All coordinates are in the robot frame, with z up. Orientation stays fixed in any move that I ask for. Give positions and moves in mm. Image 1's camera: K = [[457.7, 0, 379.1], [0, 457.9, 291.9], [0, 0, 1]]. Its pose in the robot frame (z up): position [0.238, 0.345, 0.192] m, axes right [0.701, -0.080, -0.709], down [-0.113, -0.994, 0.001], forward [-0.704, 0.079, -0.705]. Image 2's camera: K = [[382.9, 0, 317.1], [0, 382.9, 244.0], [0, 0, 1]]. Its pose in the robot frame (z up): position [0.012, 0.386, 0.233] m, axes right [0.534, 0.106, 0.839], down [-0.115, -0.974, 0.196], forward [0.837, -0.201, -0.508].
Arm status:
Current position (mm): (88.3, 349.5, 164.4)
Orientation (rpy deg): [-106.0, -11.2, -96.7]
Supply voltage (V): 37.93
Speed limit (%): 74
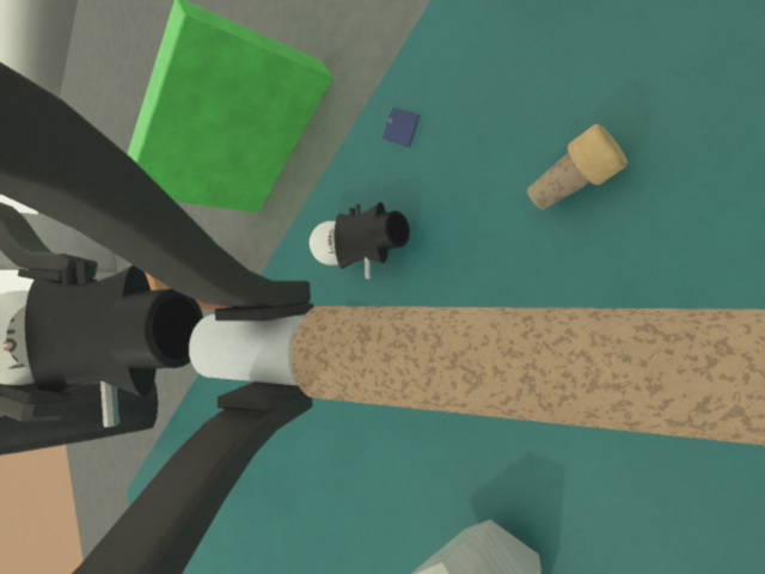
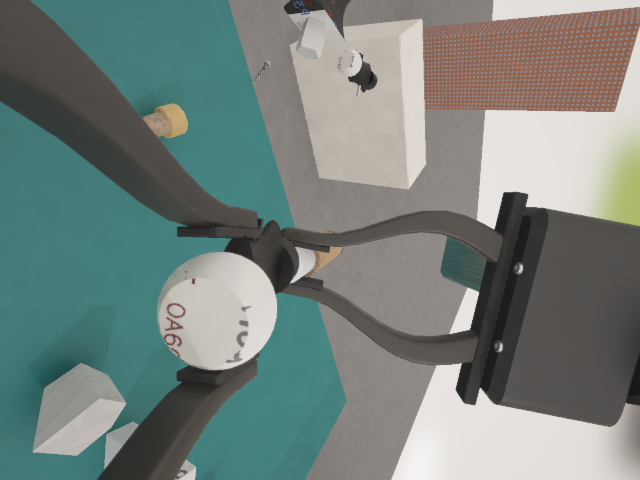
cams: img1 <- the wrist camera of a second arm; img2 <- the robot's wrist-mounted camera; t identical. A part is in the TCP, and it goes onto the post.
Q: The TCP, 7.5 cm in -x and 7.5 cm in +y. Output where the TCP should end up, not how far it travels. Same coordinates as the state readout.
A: (13.3, 424.5, 164.4)

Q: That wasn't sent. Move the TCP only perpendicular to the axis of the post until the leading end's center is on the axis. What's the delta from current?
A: (0.1, -3.7, 1.4)
